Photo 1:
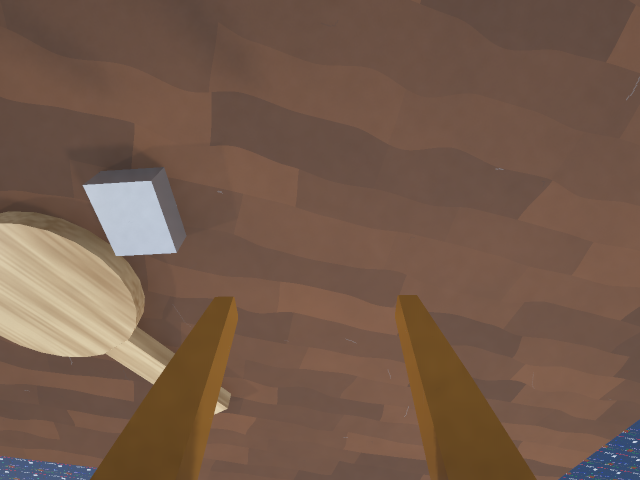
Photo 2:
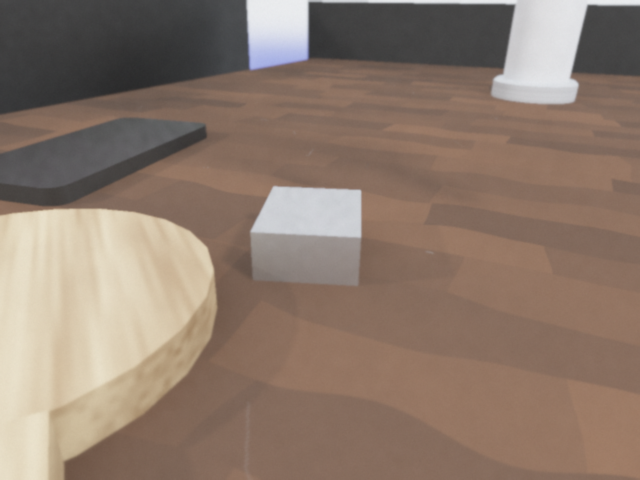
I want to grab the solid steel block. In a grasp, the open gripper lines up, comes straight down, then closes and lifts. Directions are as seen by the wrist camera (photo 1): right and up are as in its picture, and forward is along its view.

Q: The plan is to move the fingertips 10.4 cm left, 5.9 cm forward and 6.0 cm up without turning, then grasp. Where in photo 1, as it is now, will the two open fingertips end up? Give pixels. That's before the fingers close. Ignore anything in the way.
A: (72, 178) and (184, 177)

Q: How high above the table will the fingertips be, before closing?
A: 0.9 cm

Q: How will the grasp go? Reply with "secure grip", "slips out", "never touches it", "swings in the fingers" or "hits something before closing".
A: secure grip

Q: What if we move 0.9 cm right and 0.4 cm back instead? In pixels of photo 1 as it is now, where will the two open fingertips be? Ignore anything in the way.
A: (257, 308) and (422, 307)

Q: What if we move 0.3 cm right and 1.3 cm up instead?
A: (243, 273) and (402, 272)

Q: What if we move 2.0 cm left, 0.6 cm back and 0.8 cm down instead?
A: (179, 329) and (346, 328)

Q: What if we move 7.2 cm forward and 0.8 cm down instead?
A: (264, 297) and (369, 296)

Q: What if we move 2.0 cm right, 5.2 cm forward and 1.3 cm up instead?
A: (296, 264) and (412, 263)

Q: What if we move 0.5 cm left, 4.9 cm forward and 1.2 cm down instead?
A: (247, 312) and (366, 311)

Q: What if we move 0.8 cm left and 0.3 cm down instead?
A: (216, 313) and (376, 312)

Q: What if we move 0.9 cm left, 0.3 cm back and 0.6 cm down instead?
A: (210, 324) and (374, 323)
